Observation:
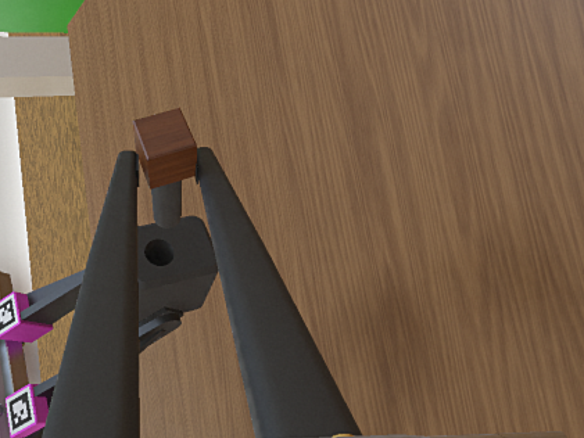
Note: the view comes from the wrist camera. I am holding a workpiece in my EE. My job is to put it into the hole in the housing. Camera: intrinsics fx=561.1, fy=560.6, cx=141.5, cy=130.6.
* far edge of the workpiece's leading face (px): (170, 203)
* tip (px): (167, 215)
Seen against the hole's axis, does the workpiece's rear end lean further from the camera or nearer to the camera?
nearer
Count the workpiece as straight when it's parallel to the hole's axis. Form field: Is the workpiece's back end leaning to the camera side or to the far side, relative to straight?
The back end leans 7° to the camera side.
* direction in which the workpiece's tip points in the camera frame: [0.05, 0.59, 0.80]
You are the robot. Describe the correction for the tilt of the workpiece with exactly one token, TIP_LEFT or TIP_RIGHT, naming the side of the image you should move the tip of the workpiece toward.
TIP_LEFT
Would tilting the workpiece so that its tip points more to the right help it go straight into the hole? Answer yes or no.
no
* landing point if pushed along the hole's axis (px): (161, 238)
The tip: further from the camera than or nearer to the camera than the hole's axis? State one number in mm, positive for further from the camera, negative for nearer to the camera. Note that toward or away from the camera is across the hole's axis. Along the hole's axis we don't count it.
6
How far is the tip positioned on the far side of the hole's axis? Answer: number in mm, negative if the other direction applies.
6
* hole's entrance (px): (159, 252)
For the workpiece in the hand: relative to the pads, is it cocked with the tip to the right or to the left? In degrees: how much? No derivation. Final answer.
1° right
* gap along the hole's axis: 17 mm
